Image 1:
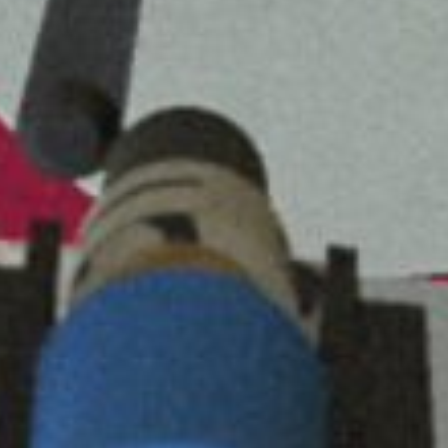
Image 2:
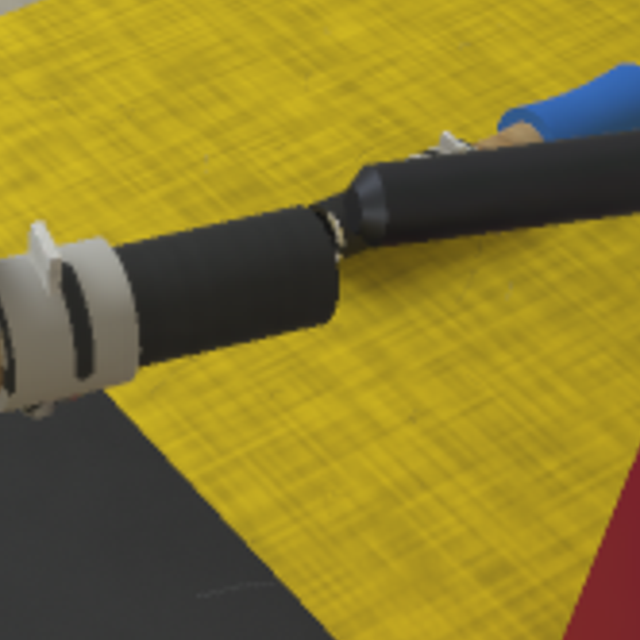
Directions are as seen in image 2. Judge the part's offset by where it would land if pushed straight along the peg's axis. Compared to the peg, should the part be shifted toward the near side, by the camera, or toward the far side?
Toward the near side, 8.0 mm.

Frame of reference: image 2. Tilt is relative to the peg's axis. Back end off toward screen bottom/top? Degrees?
Toward screen bottom, 5.0°

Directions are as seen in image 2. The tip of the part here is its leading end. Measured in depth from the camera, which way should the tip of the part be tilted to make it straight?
Toward the camera

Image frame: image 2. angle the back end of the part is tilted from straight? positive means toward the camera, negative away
+4.2°

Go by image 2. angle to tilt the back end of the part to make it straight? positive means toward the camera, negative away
-4.2°

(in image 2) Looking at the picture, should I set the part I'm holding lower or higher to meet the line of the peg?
higher

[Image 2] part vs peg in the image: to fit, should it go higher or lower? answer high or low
high
